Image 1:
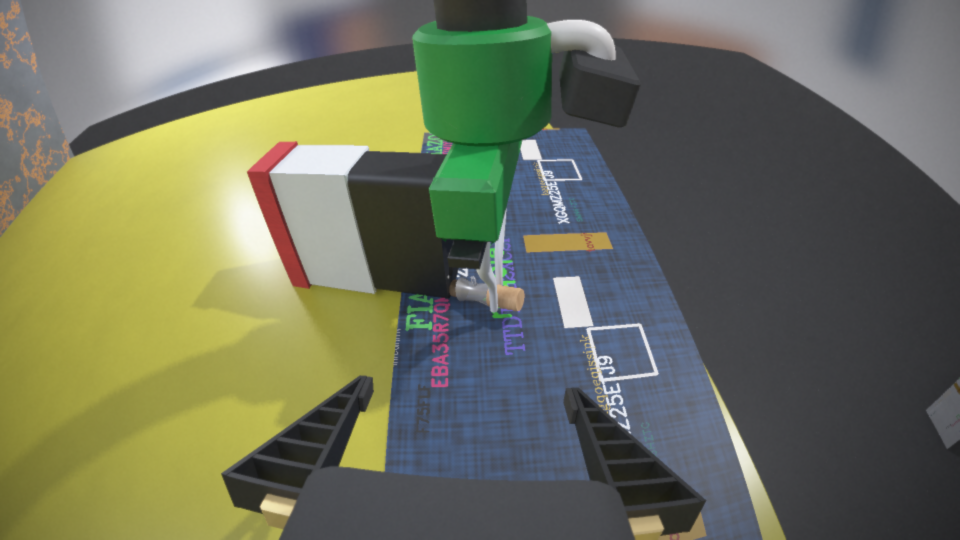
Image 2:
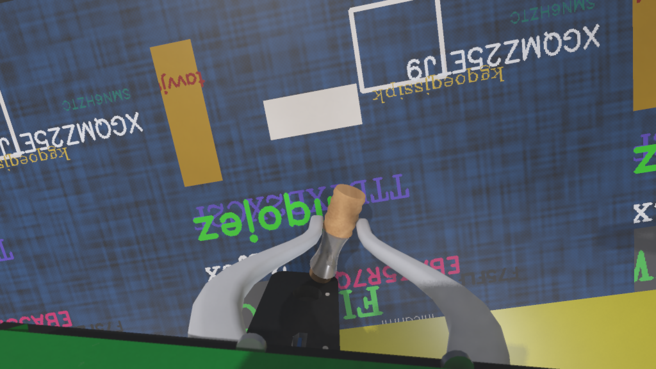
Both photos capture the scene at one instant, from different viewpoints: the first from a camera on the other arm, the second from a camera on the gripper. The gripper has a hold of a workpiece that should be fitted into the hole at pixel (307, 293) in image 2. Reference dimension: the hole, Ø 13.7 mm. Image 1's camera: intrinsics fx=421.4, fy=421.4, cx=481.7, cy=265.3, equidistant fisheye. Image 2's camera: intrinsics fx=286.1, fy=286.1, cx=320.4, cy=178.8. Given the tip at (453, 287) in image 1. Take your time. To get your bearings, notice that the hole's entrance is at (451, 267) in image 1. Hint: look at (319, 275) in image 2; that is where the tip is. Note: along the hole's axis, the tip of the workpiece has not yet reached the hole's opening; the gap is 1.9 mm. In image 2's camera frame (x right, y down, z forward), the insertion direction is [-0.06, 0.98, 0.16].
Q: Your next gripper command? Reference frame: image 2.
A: Tilt the workpiece's rear end 14° left and 11° to the far side, pivoting on its tip. Shift the workpiece 5.8 mm left and 14.3 mm to the near side. Then slide it straight in.
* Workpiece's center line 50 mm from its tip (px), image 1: (519, 300)
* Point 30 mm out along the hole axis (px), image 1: (494, 272)
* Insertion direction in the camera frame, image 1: [-0.98, -0.11, 0.15]
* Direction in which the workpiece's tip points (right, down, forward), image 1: [-0.89, -0.14, 0.43]
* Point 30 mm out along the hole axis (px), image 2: (310, 233)
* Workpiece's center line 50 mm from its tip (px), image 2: (350, 192)
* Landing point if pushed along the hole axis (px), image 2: (319, 278)
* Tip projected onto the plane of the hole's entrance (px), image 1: (451, 287)

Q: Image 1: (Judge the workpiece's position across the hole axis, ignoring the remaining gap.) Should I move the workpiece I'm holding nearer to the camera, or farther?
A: I should move it nearer.

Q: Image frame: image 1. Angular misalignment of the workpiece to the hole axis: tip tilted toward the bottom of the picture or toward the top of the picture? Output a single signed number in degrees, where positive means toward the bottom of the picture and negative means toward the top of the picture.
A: -3

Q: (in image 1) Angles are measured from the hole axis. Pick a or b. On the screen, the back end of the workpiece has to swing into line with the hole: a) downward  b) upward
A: b
